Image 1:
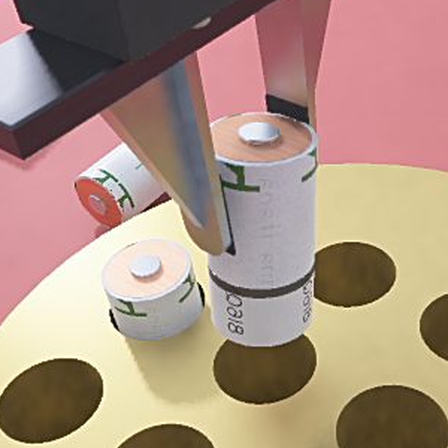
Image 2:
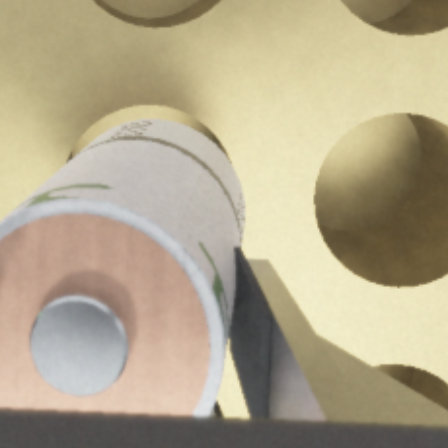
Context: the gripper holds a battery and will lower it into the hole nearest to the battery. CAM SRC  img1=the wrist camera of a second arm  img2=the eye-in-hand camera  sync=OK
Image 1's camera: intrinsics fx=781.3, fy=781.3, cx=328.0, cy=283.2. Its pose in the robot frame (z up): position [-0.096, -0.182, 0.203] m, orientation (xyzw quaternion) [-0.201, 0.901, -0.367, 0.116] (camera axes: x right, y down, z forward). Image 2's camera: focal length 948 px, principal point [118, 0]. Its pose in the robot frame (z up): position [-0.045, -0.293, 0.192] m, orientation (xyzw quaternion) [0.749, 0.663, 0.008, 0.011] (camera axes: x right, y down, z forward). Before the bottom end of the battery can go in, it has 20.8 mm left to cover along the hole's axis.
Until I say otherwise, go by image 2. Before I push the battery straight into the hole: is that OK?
No. Swing the battery's back end 10 deg to the right, pivoting on its leading end. Shift the battery 2.4 mm toward the bottom of the picture. Then slide it straight in.
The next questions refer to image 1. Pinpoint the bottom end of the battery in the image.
[262, 314]
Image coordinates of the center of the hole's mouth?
[264, 362]
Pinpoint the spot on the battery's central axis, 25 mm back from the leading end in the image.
[260, 232]
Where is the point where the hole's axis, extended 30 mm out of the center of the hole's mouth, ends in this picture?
[250, 285]
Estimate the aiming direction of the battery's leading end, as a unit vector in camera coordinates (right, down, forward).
[-0.03, 0.80, 0.60]
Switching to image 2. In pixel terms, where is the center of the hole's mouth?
[148, 192]
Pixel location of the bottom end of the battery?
[153, 209]
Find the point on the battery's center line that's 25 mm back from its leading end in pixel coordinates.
[125, 261]
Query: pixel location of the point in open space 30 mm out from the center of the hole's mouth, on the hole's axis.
[155, 244]
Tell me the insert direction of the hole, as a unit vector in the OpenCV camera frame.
[0.00, -0.03, 1.00]
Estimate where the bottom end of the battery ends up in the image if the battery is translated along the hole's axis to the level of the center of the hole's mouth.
[149, 178]
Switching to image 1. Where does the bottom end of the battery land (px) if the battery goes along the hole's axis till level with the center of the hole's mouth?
[271, 365]
